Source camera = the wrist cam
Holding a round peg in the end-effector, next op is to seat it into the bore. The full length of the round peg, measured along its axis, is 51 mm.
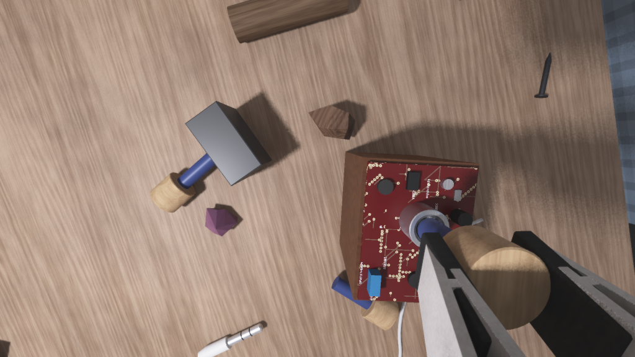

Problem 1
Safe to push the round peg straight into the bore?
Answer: Yes. It's lined up and straight, so guide it straight in.

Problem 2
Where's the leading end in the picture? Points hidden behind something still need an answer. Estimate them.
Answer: x=429, y=229

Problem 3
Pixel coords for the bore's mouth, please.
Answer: x=429, y=229

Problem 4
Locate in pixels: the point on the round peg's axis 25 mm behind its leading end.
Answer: x=458, y=252

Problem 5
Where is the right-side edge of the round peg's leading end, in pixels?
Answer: x=441, y=229

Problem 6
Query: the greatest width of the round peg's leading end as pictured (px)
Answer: 25

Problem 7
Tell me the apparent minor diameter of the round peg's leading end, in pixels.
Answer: 23

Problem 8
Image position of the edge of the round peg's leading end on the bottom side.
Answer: x=429, y=241

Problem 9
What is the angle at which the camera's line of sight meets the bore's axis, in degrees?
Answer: 27

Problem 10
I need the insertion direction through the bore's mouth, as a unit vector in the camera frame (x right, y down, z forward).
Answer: [-0.01, -0.13, 0.99]

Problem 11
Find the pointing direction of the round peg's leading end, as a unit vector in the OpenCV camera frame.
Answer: [-0.01, -0.13, 0.99]

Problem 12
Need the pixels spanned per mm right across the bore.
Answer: 2.4

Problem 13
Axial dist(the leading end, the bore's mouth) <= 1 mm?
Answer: yes

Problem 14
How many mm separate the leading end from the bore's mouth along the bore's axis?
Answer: 0 mm

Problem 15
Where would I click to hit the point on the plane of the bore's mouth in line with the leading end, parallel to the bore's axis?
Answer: x=429, y=229

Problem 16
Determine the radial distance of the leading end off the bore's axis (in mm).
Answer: 0
